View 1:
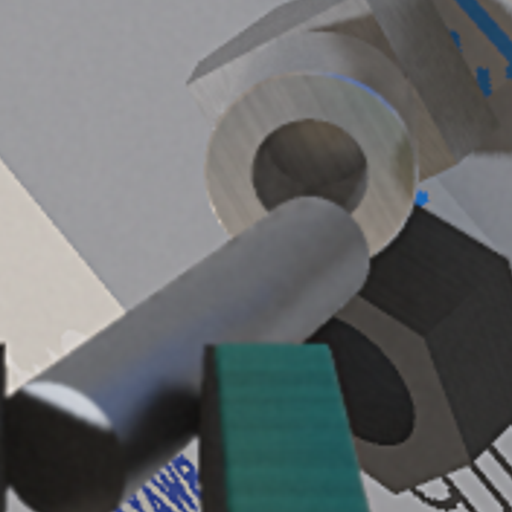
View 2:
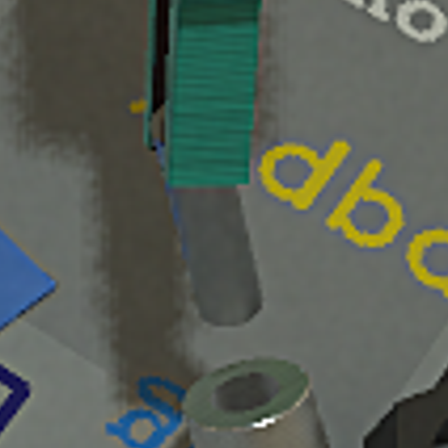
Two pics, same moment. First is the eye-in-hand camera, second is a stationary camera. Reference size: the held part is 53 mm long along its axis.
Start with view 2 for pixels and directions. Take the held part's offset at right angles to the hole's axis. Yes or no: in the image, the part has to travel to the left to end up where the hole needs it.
Yes
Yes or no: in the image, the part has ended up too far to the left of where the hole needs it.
No
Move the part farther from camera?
No
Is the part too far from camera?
Yes
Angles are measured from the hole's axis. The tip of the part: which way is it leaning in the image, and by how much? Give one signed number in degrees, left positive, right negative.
2°
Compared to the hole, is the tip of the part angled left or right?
Left.
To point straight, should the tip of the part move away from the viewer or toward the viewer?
toward
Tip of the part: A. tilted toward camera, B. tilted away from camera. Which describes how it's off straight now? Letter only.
B
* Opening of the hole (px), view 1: [309, 174]
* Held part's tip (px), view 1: [314, 252]
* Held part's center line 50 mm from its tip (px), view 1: [79, 438]
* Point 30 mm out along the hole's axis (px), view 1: [291, 260]
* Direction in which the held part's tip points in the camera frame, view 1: [0.50, -0.26, 0.83]
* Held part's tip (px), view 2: [230, 303]
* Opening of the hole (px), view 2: [244, 392]
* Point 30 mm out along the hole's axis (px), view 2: [208, 271]
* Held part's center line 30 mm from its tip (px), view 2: [206, 204]
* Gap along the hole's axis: 20.4 mm
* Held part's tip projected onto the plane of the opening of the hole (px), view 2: [254, 384]
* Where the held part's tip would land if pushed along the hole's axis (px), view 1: [324, 194]
